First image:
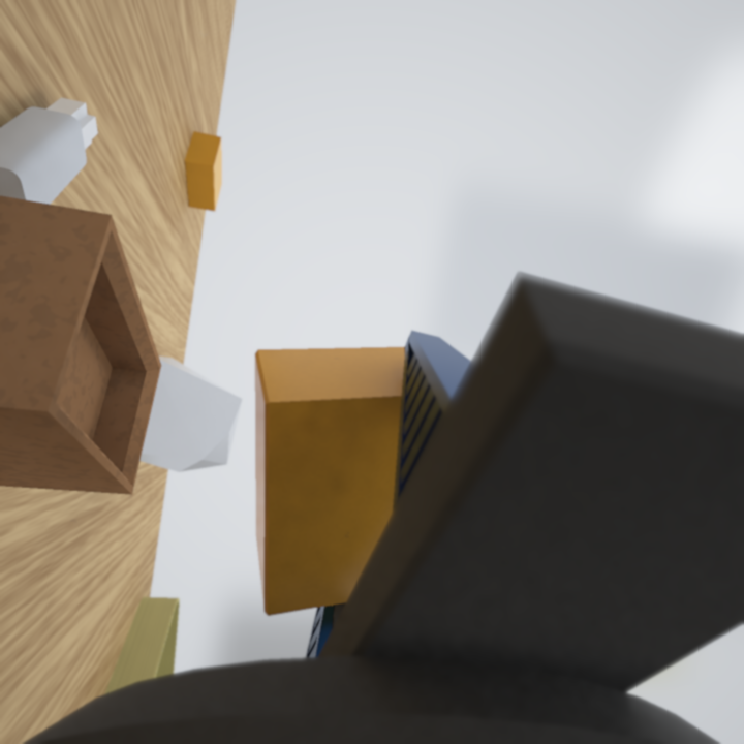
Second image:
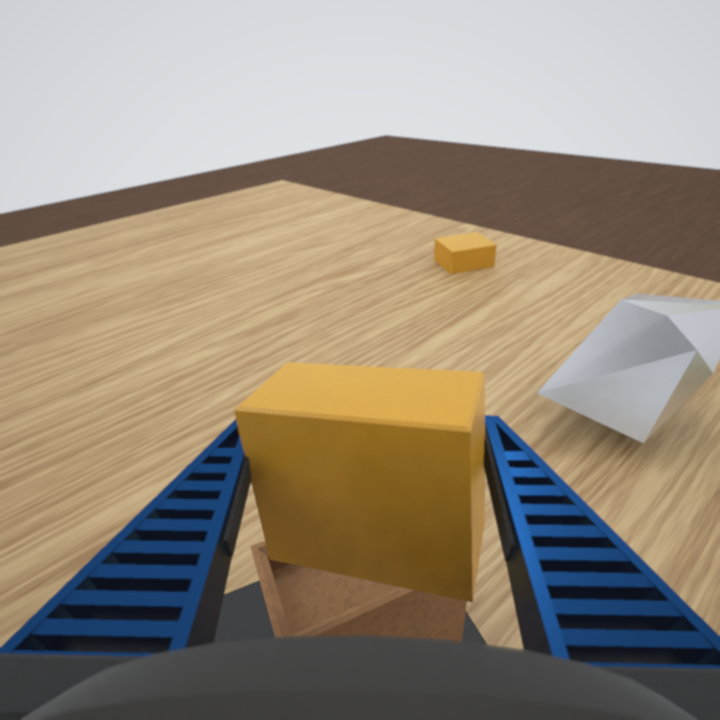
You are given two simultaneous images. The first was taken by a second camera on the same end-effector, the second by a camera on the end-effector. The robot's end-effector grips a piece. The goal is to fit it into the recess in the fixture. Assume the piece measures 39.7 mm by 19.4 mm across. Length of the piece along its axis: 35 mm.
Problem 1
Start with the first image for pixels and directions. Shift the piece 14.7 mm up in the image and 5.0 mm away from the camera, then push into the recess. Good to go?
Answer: Not yet. Swing the piece's tail end 9° down in the image and 4° toward the camera, pivoting on its leading end. Turn it 42° counterclockwise, as seen from its tail end. Then make that move, and guide it straight in.
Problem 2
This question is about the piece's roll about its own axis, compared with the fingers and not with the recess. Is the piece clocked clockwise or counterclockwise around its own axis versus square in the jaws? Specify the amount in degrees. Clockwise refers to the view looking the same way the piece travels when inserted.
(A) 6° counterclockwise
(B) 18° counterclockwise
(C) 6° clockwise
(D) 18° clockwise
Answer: D
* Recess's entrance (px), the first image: (123, 380)
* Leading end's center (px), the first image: (259, 482)
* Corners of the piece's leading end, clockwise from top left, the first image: (254, 353), (264, 404), (264, 611), (255, 535)
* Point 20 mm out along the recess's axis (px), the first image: (244, 393)
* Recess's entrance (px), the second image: (357, 554)
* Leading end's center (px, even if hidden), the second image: (379, 543)
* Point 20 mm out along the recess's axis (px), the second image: (352, 502)
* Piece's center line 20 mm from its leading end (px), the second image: (369, 461)
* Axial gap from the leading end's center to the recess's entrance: 24.5 mm
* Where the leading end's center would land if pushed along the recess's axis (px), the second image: (382, 609)
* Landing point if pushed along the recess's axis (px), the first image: (99, 470)
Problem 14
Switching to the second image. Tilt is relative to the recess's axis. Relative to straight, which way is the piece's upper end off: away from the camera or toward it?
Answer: Its upper end is off away from the camera.
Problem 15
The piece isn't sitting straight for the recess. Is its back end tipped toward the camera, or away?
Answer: Away
